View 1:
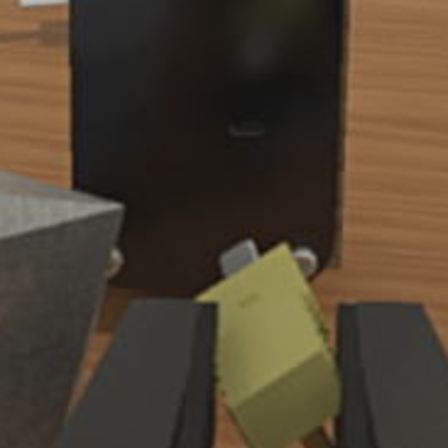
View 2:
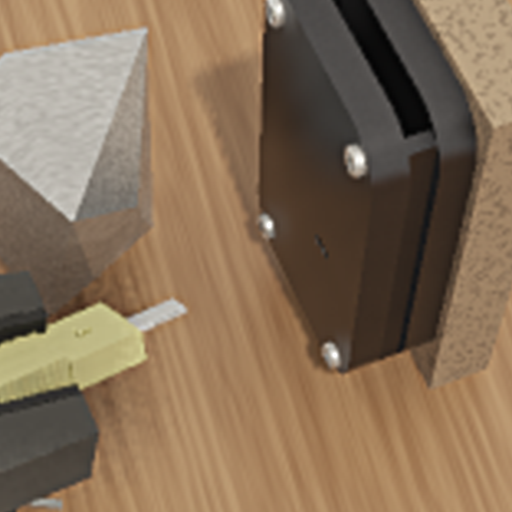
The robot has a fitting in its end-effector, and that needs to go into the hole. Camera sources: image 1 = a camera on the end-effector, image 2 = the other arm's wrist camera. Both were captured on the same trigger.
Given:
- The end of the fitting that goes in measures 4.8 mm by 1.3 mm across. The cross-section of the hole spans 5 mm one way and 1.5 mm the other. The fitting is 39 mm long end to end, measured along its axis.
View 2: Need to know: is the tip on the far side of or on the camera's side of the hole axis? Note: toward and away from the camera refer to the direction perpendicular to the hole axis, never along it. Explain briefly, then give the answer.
View 2: tip at [179, 305], hole at [321, 246]
View 1: tip at [236, 251], hole at [247, 129]
Let g be the gap along the axis, d the offset away from view 2's camera, and s the offset downward in view 2
s ≈ 1.2 mm
In view 2 it looks 27.0 mm out along the axis: 0.96 g + 0.27 d = 27.0
In view 1 it looks 15.9 mm out along the axis: 0.48 g + 0.78 d + 0.4 s = 15.9
Solving: g = 27.3 mm, d = 3.0 mm
So: Far side
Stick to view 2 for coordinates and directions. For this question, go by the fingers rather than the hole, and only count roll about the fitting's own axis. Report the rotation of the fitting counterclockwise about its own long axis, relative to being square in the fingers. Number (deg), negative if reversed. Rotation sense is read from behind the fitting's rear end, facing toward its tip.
29
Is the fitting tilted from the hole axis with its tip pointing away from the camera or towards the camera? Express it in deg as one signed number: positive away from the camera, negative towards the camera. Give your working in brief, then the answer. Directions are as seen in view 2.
If it were straight, the fitting would be seen about 80° from end-on
It's seen about 65° from end-on
Its rear end leans 80 - 65 = 15° towards the camera, so its tip points away from the camera
So: 15
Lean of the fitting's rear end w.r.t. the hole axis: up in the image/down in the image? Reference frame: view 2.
Down
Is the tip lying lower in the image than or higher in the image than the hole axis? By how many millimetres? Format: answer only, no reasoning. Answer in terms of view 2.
Lower, 1.2 mm
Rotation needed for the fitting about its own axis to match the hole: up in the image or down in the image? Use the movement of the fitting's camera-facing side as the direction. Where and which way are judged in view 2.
Down
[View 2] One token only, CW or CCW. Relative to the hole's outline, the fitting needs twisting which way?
CW
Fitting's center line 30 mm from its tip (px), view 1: [275, 363]
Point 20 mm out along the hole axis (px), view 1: [241, 200]
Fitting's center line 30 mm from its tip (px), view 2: [32, 371]
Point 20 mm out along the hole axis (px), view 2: [217, 284]
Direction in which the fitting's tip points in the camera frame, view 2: [0.81, -0.44, 0.39]
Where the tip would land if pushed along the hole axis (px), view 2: [320, 255]
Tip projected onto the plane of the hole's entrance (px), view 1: [244, 147]
